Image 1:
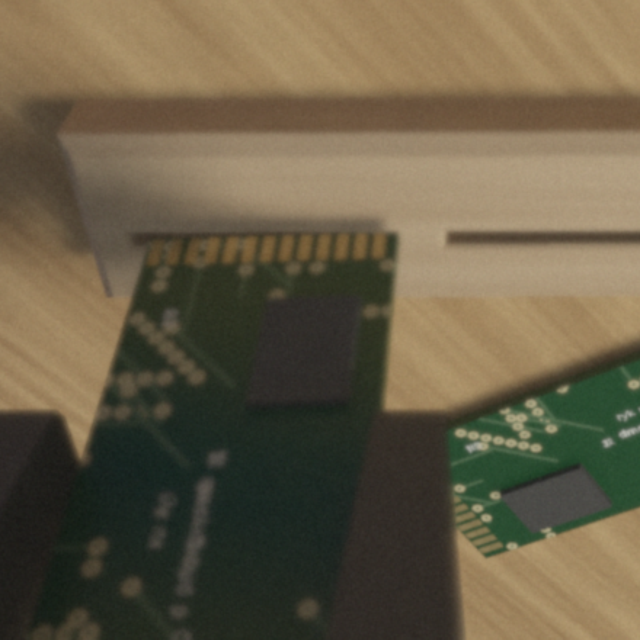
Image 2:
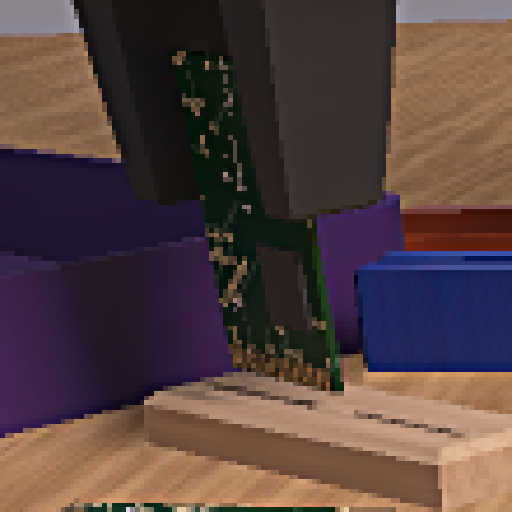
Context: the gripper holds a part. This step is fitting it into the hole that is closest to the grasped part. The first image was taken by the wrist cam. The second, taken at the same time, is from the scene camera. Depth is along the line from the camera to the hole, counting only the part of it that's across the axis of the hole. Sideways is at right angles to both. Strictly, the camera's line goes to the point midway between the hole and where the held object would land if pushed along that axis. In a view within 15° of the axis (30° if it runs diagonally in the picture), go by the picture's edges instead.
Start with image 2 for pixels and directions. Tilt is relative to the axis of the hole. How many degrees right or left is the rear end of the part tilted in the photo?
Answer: 3° left.

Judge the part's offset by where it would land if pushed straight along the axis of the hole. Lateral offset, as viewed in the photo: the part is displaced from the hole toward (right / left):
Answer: Right

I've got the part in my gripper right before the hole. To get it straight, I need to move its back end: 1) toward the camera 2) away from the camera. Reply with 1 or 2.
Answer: 2

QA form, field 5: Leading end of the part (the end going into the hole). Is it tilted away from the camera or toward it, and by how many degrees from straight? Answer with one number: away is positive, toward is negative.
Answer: 6°

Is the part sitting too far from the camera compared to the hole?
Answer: No

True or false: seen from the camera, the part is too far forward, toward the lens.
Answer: True

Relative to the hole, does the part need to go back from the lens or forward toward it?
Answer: Back from the lens, 1.5 mm.
